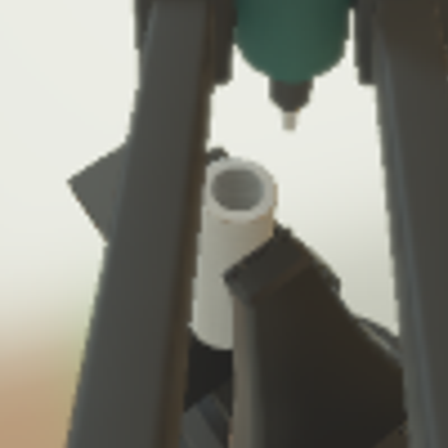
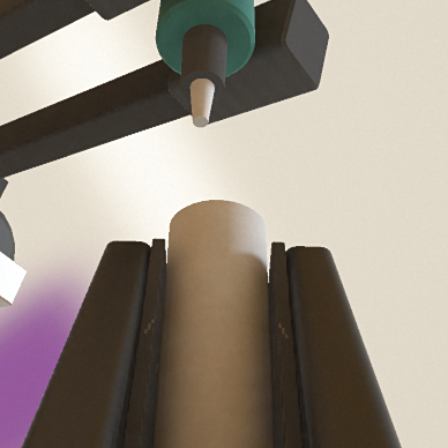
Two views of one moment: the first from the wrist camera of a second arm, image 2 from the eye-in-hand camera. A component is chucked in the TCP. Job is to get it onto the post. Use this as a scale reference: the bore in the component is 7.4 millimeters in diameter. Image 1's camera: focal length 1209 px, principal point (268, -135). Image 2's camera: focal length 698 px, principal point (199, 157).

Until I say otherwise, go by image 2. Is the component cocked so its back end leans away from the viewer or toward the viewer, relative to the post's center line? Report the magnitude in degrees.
Away, 4 deg

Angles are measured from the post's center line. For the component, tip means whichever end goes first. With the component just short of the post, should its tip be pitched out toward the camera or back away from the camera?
Back away from the camera

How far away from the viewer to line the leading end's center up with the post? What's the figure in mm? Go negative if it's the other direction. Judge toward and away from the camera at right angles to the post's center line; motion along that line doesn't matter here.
-6.5

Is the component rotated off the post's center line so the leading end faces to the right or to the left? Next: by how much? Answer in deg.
Left, 1 deg
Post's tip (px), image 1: (289, 127)
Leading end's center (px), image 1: (237, 188)
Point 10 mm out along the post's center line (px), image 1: (287, 174)
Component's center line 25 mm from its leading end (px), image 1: (227, 296)
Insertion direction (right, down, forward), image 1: [0.01, -0.78, -0.63]
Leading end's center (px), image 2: (217, 227)
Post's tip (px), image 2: (200, 121)
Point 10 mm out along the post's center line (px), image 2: (196, 182)
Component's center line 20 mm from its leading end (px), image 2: (214, 396)
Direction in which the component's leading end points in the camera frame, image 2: [0.03, -0.75, 0.66]
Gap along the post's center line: 10.9 mm
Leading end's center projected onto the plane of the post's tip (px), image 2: (219, 161)
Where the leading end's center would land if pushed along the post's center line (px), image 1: (237, 137)
